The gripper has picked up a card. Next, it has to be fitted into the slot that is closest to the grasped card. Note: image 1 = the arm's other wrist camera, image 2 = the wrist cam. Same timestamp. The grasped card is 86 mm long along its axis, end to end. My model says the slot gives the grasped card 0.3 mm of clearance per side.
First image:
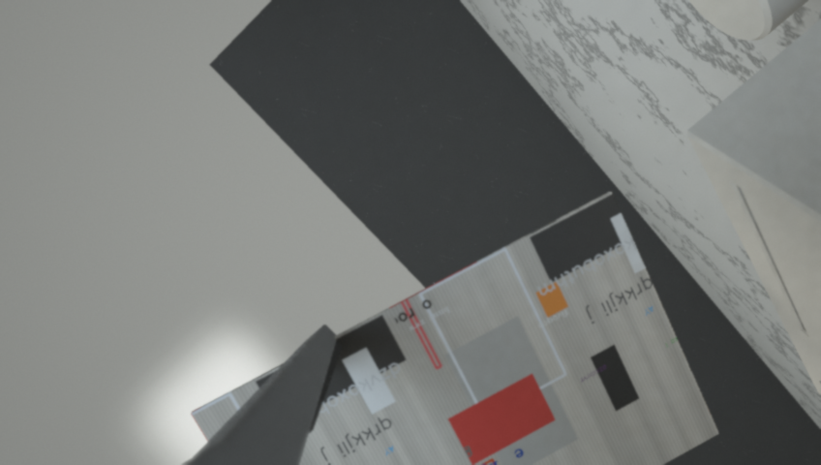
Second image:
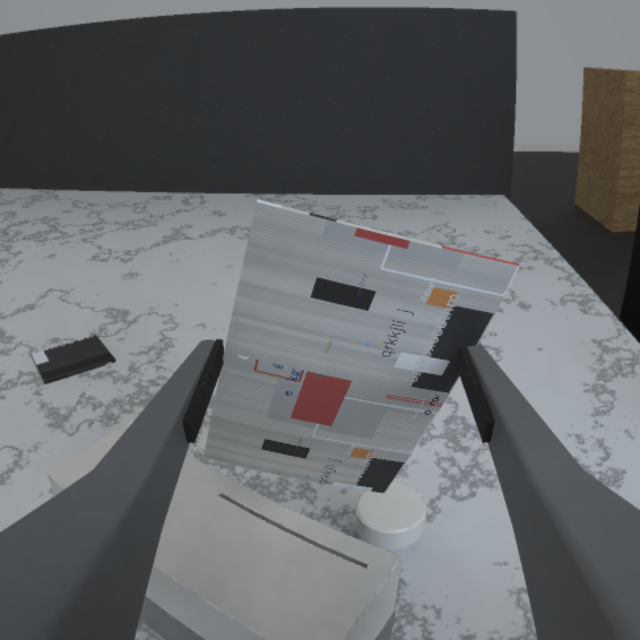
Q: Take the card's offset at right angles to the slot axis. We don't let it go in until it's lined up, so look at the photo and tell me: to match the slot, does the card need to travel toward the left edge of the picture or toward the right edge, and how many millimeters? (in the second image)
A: Toward the left edge, 3.6 mm
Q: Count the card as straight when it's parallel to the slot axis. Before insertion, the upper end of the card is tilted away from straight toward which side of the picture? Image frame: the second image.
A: Right
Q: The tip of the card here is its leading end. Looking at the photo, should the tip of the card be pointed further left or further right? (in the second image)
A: It should be pointed further right.
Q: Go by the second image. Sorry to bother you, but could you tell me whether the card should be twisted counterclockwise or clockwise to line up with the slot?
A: Clockwise
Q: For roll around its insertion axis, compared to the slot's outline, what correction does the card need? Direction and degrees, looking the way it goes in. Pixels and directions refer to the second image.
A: Clockwise 30°
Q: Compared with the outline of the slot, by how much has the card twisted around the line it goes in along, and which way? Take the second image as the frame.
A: Anticlockwise, 30°.
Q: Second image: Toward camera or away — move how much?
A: 4.8 mm toward the camera.
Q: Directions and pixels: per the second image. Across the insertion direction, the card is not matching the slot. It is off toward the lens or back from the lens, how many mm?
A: Back from the lens, 4.8 mm.
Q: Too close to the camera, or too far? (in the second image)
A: Too far.
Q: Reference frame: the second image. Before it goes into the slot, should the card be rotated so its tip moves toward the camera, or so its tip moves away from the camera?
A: It should be rotated so its tip moves toward the camera.
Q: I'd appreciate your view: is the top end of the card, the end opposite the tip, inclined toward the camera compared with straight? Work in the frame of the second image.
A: Yes
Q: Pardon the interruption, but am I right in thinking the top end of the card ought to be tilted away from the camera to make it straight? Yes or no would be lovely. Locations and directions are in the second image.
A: Yes
